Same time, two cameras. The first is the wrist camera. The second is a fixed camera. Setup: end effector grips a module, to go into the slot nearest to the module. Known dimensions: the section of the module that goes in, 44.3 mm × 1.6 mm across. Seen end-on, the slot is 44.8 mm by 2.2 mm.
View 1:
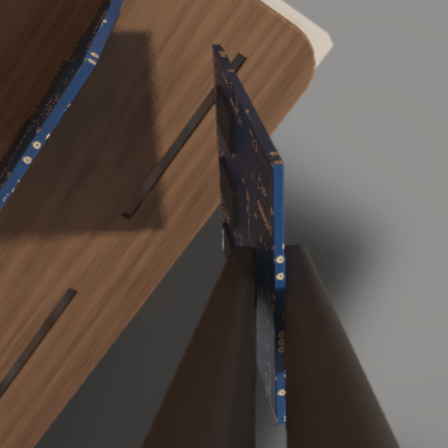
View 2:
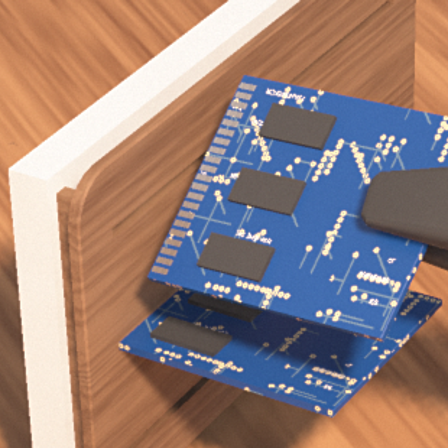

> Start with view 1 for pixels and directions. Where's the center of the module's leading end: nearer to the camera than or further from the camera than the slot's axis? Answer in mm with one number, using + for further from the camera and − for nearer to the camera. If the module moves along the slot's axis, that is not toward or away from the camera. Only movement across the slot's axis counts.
-1.7

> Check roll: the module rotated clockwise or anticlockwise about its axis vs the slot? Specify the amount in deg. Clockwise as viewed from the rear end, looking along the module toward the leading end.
36° anticlockwise

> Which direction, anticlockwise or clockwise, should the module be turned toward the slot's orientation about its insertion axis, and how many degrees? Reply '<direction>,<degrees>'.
clockwise,36

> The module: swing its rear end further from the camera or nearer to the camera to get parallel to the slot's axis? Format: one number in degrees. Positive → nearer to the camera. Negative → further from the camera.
-1

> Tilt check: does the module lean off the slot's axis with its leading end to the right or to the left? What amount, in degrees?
8° left

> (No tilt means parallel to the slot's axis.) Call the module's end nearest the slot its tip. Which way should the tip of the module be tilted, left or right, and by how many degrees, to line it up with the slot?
Right, 8 degrees

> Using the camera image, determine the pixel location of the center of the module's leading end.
(221, 151)

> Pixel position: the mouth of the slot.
(181, 139)

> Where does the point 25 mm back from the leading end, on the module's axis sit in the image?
(243, 211)

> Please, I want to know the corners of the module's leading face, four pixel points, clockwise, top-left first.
(212, 45), (220, 45), (230, 244), (222, 245)

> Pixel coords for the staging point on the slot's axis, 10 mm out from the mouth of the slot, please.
(179, 160)

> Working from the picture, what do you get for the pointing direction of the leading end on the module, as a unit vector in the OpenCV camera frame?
[-0.32, -0.44, 0.84]

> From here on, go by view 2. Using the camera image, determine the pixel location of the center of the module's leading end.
(197, 177)

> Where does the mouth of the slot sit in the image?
(175, 181)

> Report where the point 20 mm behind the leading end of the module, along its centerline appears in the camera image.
(282, 197)

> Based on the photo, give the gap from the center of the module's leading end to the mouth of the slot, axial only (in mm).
8.6

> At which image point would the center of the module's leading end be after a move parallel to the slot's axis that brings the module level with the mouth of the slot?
(159, 166)

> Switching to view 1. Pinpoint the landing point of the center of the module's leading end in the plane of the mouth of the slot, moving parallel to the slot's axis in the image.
(221, 134)
